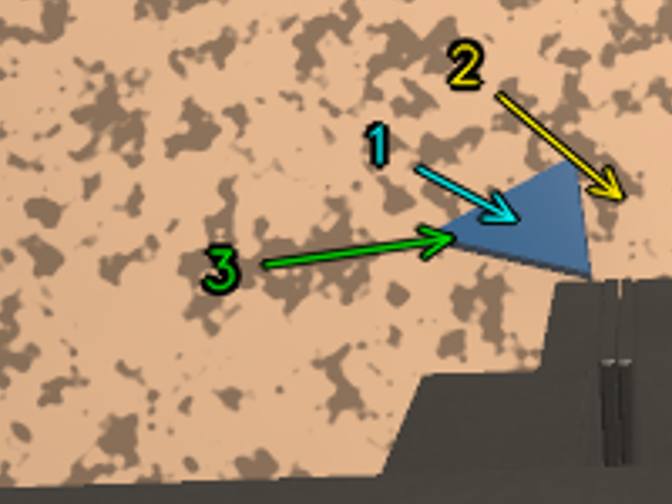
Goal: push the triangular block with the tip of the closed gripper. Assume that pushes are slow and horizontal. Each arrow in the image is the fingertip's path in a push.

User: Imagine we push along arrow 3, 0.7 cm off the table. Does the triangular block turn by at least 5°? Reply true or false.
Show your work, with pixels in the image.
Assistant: The push goes from [265, 264] to [449, 238].
In the image, it goes mostly right.
The center of mass is at [533, 225].
The push's line passes through the center of mass.
Pushing right, through the center of mass, slides it with almost no turn.
Answer: false
